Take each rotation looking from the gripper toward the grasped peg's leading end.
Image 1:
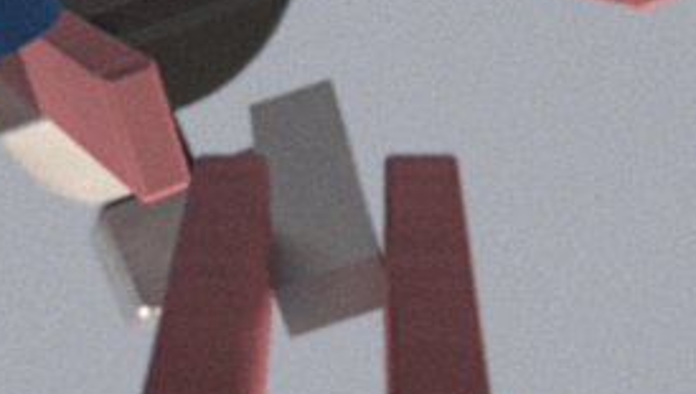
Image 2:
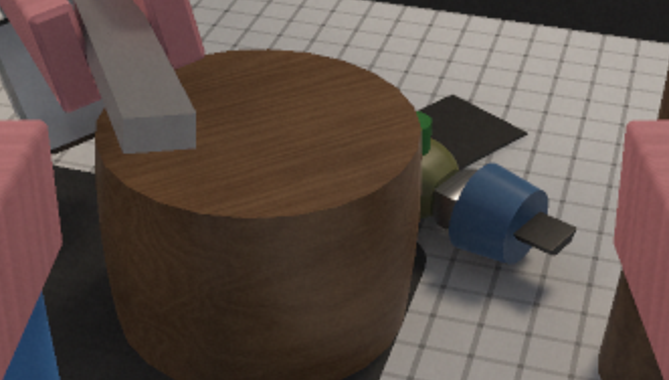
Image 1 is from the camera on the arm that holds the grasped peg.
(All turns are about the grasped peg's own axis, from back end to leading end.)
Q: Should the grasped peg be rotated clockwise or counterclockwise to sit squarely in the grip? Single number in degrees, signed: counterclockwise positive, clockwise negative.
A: -18
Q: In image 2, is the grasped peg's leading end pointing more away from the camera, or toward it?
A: Toward
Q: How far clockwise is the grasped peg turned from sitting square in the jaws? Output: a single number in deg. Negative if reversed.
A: -18
